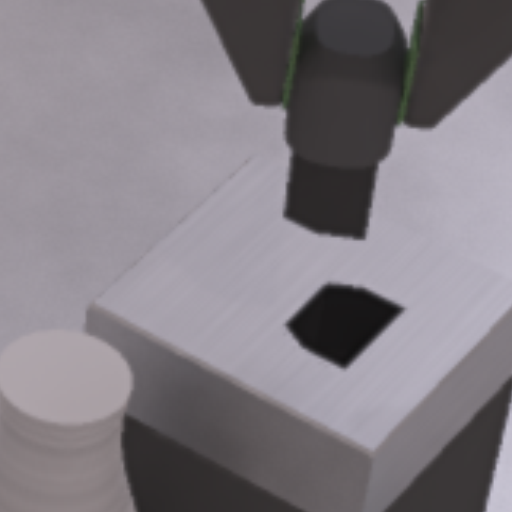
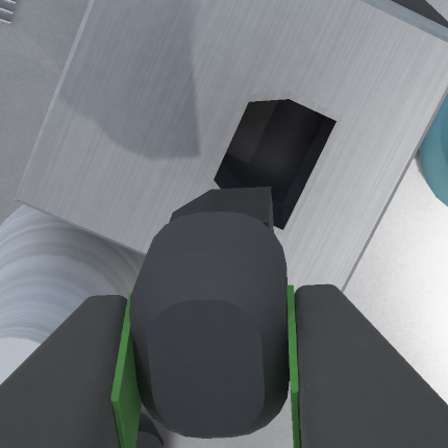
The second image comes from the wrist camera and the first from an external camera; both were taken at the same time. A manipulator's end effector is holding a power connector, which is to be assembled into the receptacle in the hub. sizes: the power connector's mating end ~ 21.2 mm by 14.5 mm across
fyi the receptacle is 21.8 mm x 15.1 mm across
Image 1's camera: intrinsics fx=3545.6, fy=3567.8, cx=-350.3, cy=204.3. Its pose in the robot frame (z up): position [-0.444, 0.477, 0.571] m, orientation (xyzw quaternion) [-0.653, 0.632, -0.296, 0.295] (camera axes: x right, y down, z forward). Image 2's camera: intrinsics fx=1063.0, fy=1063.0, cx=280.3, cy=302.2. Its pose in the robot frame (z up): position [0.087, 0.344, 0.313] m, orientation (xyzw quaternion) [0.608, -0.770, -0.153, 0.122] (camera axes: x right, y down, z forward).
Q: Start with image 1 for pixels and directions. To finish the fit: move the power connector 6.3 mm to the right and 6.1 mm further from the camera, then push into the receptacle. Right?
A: Not yet. Roll the power connector 28° clockwise, as seen from its back end. Then make that move, and guide it straight in.
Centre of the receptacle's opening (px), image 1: [340, 321]
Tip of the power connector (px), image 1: [327, 197]
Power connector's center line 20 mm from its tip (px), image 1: [341, 108]
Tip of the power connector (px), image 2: [226, 257]
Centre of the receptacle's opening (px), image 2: [270, 159]
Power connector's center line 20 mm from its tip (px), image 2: [217, 309]
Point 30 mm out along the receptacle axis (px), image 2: [269, 211]
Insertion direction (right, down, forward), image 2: [0.00, -0.38, 0.92]
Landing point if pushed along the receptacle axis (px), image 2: [234, 192]
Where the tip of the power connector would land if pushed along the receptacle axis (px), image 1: [302, 336]
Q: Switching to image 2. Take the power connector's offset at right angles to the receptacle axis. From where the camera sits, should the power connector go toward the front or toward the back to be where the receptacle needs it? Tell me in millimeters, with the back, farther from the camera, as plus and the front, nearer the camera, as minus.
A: -6.7 mm
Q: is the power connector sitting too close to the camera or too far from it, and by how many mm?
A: too far from the camera, 6.7 mm
